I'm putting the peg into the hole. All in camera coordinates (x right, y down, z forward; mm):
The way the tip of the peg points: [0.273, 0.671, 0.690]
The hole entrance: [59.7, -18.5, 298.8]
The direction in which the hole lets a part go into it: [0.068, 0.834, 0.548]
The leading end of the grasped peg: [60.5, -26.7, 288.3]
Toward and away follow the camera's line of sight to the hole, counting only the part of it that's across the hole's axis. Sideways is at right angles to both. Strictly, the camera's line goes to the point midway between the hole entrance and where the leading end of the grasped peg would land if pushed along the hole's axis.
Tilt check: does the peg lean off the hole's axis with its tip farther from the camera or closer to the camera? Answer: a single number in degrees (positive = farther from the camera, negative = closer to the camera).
14

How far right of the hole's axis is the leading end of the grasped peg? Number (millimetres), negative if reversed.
2.4

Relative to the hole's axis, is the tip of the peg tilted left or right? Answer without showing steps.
right

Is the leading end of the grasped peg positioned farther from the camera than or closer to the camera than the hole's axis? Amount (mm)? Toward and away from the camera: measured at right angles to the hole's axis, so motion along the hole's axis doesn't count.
closer, 3.9 mm
